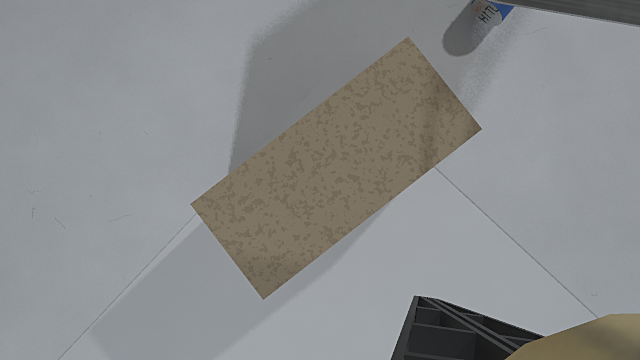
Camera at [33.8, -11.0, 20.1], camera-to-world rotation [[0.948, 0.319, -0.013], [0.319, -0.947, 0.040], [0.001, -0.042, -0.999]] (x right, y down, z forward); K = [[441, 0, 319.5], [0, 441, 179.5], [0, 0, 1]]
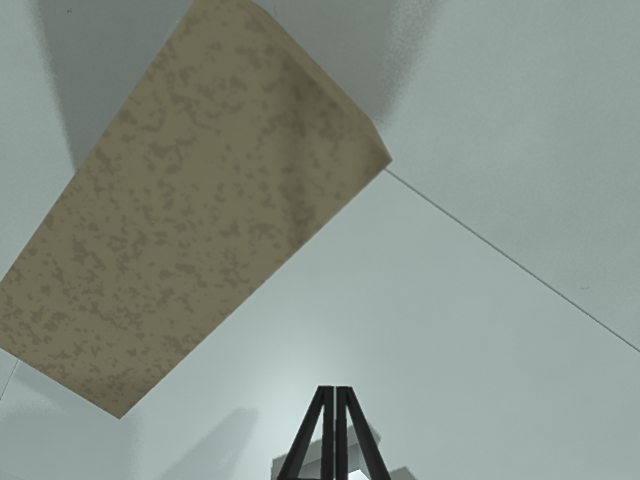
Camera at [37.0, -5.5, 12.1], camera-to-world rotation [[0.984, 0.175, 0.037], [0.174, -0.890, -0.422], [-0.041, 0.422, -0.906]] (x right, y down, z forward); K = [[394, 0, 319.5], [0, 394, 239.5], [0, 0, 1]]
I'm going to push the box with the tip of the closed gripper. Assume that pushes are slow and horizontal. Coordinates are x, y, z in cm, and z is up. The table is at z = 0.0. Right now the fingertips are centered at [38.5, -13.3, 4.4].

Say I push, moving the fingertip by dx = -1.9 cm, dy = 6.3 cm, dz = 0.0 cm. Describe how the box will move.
It slides, and turns counterclockwise by about 20° (seen from above).

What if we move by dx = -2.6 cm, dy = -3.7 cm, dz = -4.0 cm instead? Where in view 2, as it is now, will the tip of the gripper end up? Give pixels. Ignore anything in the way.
[252, 372]

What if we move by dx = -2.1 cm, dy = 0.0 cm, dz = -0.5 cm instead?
[257, 366]

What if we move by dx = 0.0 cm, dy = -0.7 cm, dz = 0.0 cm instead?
[330, 410]
